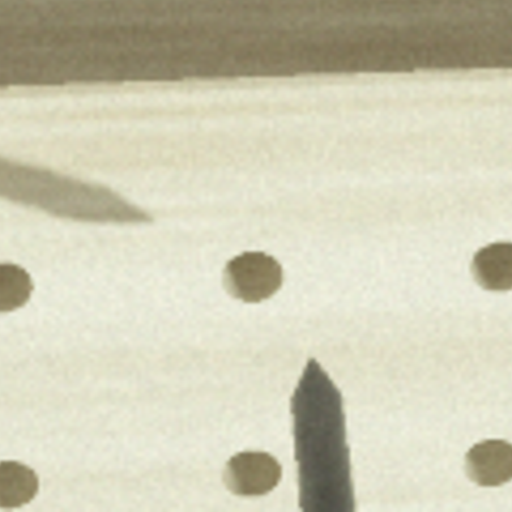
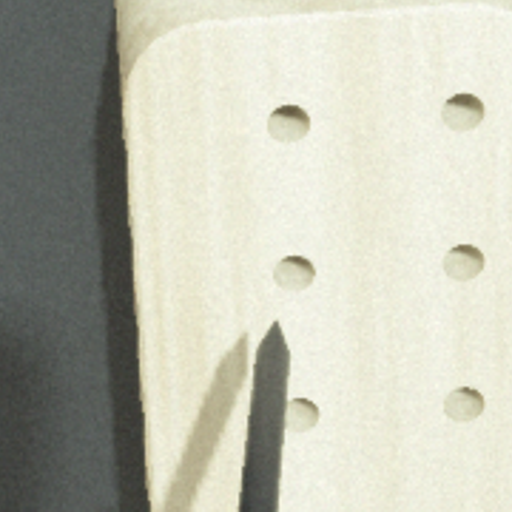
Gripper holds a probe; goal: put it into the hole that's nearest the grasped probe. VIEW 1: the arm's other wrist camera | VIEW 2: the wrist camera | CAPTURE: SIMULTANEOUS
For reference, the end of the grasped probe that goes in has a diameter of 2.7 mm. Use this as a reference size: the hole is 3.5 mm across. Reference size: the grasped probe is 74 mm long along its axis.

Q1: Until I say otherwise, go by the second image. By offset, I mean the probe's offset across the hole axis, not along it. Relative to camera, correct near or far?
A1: Far
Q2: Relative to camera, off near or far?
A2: Near
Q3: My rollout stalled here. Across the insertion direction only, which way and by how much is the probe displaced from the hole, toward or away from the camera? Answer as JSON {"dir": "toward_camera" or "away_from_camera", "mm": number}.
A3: {"dir": "toward_camera", "mm": 2.8}
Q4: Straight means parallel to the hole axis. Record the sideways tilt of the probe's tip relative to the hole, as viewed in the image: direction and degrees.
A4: Right, 10°
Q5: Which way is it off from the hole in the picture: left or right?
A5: Left
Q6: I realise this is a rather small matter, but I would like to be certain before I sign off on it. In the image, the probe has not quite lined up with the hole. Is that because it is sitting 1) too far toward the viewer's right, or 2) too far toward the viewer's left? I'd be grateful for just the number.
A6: 2
